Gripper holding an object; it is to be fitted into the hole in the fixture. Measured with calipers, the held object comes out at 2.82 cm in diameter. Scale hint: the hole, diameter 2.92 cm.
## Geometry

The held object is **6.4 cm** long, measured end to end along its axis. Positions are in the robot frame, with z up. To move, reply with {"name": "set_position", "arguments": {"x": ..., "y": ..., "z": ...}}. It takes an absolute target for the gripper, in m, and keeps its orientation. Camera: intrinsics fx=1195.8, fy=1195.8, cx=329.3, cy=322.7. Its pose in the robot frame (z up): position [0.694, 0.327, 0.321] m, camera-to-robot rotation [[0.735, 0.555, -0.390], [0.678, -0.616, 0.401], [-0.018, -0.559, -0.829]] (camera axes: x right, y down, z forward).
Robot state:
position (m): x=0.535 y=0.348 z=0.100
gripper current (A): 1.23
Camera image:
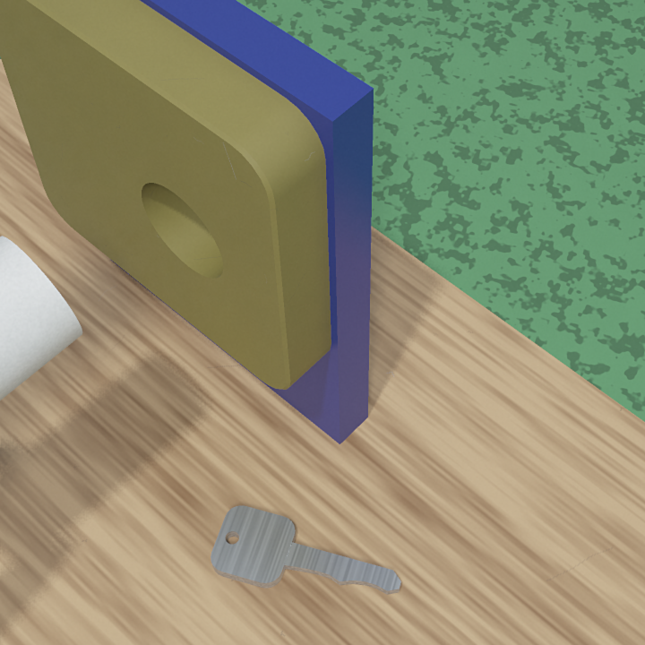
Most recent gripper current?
1.23 A

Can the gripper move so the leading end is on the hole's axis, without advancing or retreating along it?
{"name": "set_position", "arguments": {"x": 0.537, "y": 0.348, "z": 0.084}}

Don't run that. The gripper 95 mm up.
{"name": "set_position", "arguments": {"x": 0.535, "y": 0.348, "z": 0.195}}
